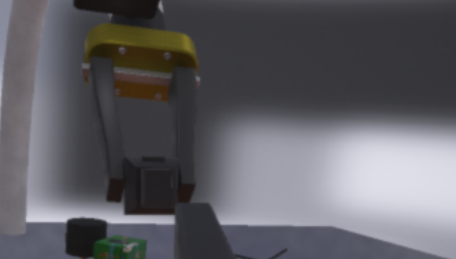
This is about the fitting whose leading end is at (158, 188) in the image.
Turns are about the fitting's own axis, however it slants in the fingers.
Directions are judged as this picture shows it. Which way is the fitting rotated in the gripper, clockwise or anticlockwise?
anticlockwise
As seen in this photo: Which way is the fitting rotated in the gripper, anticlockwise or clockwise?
anticlockwise
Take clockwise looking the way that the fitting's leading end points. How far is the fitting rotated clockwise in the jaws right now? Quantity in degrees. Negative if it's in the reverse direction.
+3
